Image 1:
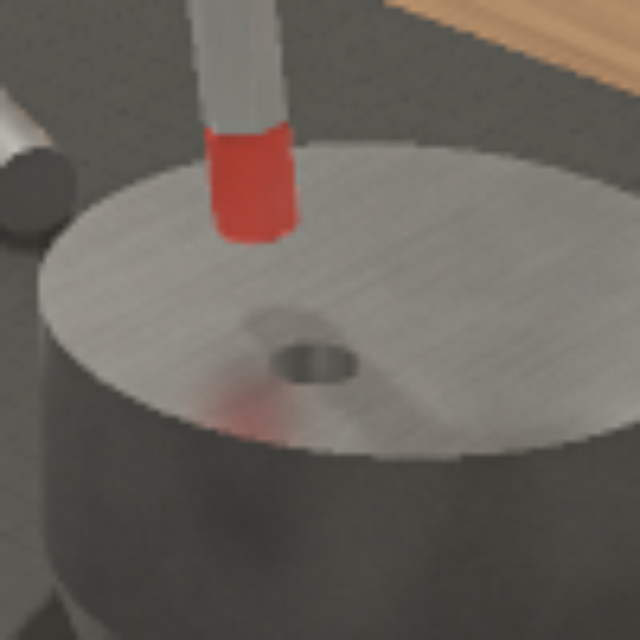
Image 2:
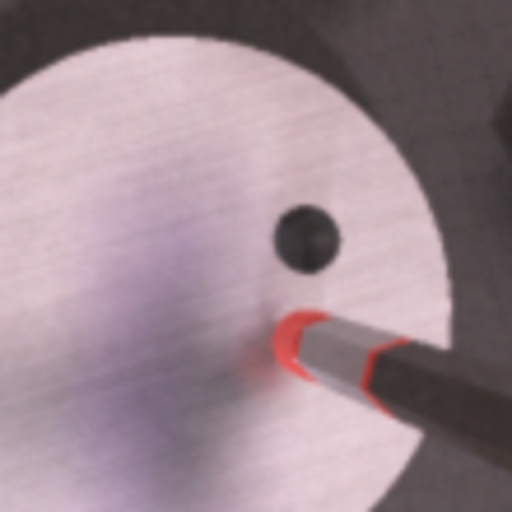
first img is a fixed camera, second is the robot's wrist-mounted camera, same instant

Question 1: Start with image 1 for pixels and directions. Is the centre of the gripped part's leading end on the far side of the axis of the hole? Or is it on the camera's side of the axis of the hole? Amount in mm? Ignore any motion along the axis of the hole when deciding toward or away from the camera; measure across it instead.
Far side, 14 mm
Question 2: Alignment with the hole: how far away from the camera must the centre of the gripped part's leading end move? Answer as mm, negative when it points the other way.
-14
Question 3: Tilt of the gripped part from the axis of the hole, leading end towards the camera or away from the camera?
Towards
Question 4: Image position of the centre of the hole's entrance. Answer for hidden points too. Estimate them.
(315, 363)
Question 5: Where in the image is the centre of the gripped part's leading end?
(257, 231)
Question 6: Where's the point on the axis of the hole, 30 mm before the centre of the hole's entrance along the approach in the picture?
(321, 118)
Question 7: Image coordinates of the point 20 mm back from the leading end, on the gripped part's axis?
(239, 65)
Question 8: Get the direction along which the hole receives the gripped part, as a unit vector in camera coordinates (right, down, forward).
[-0.06, 0.83, 0.55]
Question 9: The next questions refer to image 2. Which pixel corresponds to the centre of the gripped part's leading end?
(303, 341)
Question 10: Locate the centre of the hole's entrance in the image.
(307, 239)
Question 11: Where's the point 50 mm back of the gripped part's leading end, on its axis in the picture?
(414, 383)
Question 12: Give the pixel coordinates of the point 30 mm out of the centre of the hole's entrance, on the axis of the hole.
(351, 220)
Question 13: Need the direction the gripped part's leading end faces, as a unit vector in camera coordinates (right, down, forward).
[-0.29, -0.10, 0.95]
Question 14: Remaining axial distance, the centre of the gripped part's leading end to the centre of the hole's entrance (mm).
9 mm
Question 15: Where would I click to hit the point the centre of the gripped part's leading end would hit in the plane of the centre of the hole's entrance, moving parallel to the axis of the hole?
(291, 342)
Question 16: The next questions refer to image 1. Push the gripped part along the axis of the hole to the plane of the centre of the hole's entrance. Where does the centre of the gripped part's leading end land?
(256, 305)
